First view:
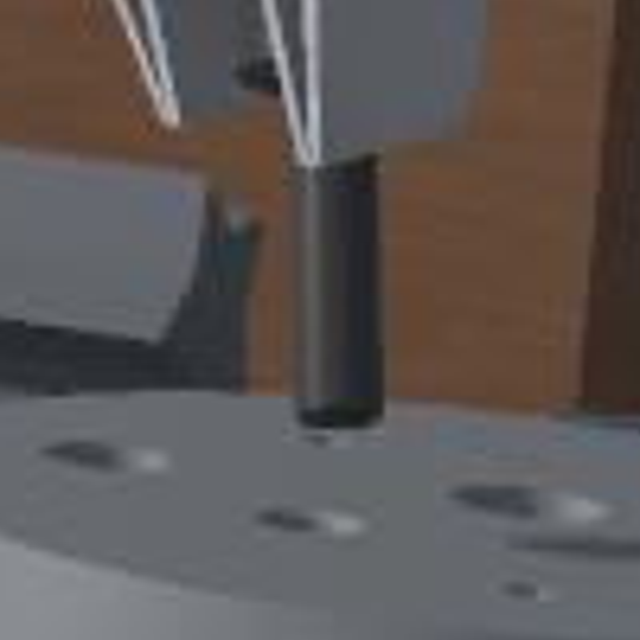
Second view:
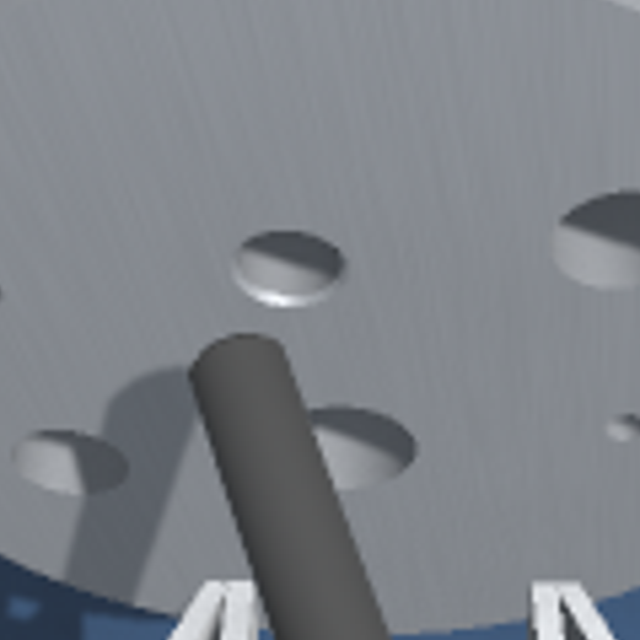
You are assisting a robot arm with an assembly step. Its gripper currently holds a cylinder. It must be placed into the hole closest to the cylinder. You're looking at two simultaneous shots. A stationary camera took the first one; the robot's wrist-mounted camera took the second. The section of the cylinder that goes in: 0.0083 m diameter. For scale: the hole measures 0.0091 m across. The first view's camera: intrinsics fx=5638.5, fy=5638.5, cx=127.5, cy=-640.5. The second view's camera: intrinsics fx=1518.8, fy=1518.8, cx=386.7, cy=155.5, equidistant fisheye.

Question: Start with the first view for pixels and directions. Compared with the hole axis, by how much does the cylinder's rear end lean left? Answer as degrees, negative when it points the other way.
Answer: 7

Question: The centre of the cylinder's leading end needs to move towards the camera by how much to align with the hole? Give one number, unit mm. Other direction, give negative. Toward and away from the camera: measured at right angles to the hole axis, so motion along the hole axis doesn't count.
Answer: -3.7

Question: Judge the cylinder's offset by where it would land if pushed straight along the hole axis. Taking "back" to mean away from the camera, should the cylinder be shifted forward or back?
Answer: back

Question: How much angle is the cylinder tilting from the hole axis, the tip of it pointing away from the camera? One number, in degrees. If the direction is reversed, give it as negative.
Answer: -20
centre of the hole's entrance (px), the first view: (309, 521)
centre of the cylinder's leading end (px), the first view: (339, 424)
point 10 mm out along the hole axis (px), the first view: (320, 414)
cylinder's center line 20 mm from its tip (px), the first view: (334, 209)
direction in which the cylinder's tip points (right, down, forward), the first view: [0.01, 0.94, -0.34]
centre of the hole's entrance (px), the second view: (288, 269)
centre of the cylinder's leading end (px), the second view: (233, 356)
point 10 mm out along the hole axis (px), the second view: (282, 362)
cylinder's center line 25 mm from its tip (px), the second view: (327, 626)
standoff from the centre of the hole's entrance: 9.9 mm
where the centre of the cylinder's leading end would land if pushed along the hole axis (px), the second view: (241, 264)
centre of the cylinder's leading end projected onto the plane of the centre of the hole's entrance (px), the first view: (329, 531)

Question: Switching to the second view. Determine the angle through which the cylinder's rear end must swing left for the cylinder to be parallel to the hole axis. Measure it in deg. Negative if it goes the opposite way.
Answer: 20
